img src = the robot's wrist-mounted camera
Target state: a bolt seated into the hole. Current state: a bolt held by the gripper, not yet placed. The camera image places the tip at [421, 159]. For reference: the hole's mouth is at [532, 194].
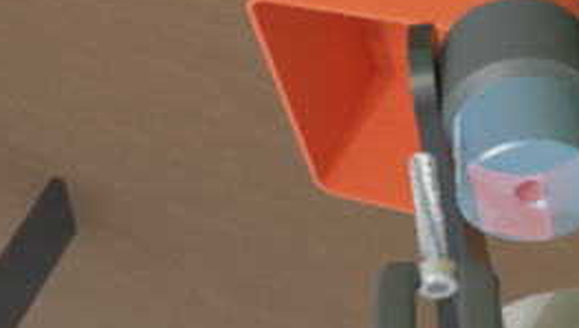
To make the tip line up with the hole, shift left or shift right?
Right

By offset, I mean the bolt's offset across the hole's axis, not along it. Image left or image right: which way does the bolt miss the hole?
Image left

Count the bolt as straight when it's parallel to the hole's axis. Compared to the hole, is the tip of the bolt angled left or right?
Left.

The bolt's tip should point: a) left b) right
b
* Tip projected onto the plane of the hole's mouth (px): [421, 157]

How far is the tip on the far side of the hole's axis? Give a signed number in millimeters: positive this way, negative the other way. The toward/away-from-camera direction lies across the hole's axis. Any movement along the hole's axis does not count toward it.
-7.8

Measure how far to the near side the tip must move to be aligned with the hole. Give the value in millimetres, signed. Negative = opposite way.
-7.8
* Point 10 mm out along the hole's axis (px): [540, 267]
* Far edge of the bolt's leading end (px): [422, 167]
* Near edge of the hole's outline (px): [532, 183]
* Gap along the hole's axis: 0.4 mm
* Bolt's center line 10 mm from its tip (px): [432, 238]
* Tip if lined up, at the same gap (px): [532, 197]

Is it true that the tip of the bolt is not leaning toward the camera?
No

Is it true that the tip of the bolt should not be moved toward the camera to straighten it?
Yes
